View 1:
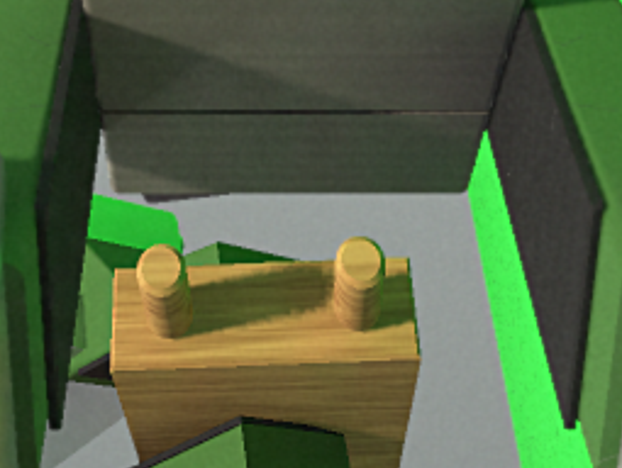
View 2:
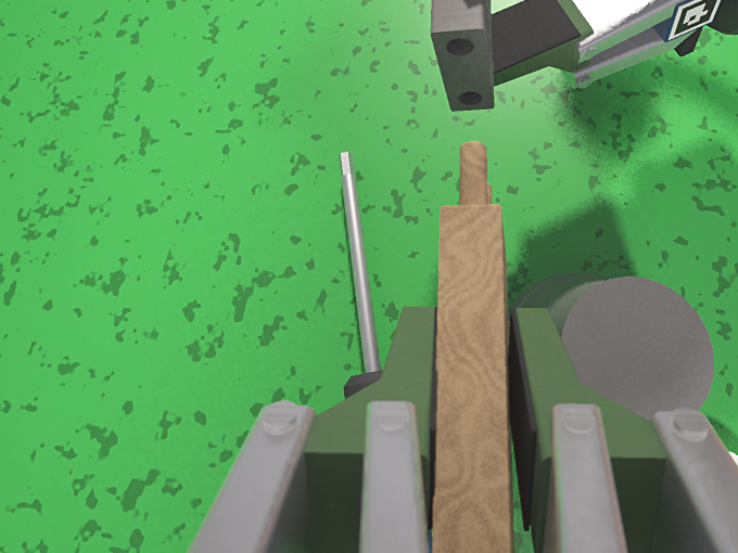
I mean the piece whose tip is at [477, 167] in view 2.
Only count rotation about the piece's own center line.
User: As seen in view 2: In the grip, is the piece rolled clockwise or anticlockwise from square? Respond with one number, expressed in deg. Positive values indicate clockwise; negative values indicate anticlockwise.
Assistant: -7
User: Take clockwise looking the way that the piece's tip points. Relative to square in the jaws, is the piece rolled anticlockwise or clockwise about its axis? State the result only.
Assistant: Anticlockwise
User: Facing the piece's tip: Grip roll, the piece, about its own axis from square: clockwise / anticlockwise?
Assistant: Clockwise
